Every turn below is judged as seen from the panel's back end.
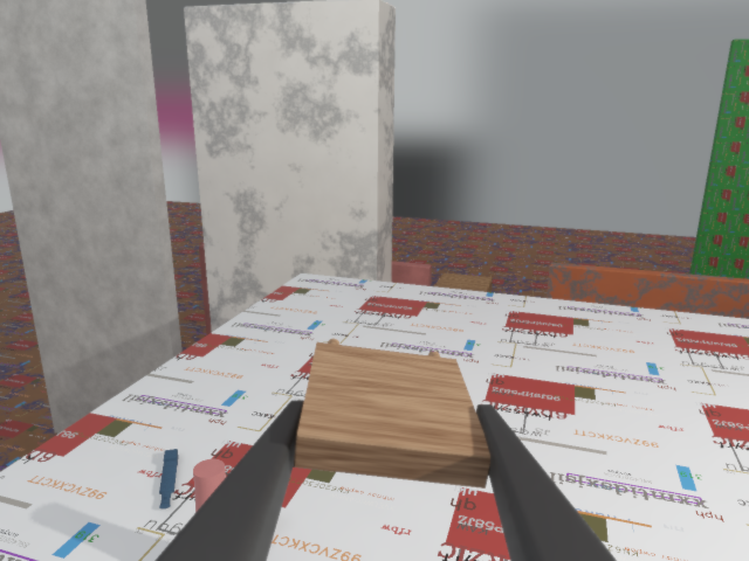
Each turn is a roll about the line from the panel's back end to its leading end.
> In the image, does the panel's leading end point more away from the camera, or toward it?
Away
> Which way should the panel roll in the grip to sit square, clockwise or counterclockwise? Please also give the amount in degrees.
8 degrees counterclockwise
